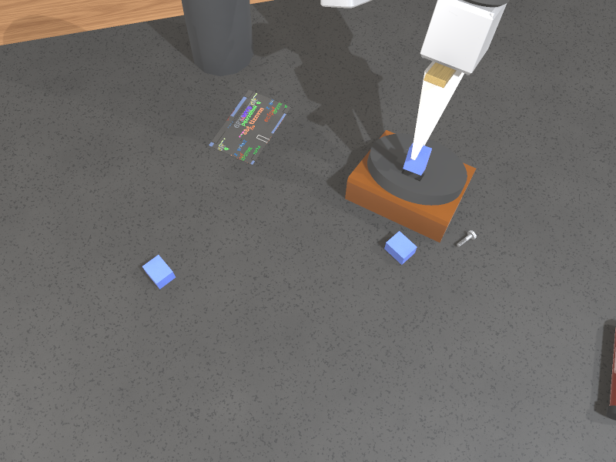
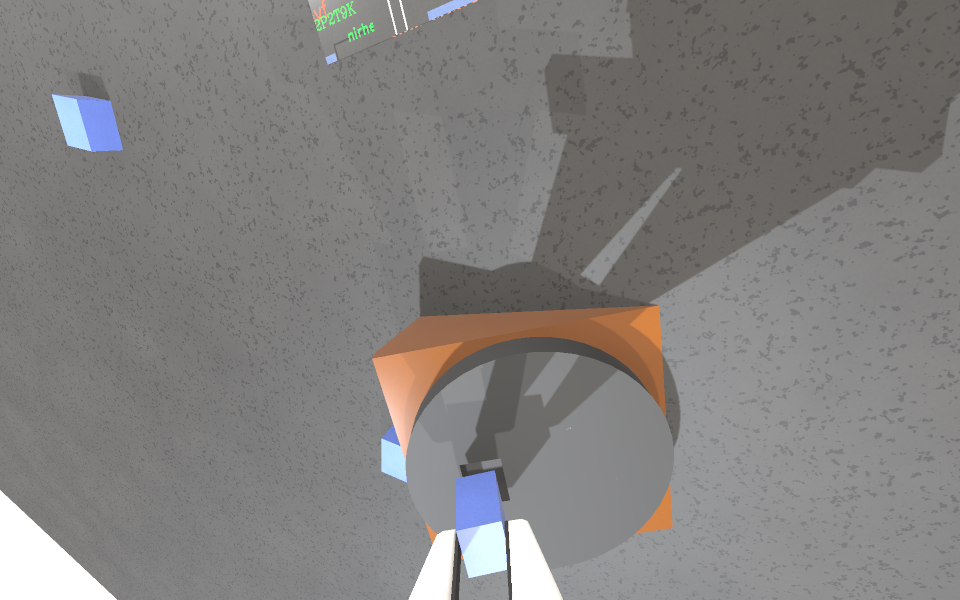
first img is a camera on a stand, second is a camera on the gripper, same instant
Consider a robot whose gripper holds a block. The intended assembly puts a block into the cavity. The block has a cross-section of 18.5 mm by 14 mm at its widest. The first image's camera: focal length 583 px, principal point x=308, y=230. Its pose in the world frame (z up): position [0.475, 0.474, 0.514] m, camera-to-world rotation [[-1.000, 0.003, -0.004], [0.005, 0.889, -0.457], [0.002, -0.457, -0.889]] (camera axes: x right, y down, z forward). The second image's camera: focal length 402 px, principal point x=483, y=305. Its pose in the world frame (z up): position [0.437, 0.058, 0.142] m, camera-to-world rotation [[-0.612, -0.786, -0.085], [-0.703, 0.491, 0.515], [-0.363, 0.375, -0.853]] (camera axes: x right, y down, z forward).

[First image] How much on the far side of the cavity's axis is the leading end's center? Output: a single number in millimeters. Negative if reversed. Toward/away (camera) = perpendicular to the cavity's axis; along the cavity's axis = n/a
-1.6

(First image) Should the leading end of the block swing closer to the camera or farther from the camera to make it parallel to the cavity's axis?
Farther

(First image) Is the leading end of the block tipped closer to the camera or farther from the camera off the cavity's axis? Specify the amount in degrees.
Closer, 5°

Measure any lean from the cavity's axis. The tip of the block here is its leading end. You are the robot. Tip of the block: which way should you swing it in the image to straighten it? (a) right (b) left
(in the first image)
b

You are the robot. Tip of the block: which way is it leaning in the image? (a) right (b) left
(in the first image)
a
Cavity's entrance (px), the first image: x=413, y=173
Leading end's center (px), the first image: x=414, y=169
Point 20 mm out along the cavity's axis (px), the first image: x=419, y=156
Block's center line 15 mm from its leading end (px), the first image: x=418, y=155
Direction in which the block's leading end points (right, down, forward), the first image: [-0.16, 0.78, 0.61]
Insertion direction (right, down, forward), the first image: [-0.18, 0.71, 0.68]
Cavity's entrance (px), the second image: x=485, y=483
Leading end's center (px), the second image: x=480, y=495
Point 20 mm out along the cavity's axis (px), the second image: x=485, y=528
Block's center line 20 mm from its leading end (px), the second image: x=484, y=541
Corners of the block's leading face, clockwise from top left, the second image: x=456, y=478, x=494, y=470, x=504, y=512, x=467, y=520
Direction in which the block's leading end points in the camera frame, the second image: [-0.06, -0.25, 0.97]
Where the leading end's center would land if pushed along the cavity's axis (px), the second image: x=480, y=483
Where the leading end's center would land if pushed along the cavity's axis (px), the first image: x=412, y=173

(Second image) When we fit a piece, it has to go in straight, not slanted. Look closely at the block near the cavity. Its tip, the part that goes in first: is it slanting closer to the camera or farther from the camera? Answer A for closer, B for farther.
B

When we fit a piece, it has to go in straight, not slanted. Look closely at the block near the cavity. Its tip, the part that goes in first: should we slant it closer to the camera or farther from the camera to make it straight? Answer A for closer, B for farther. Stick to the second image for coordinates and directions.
A
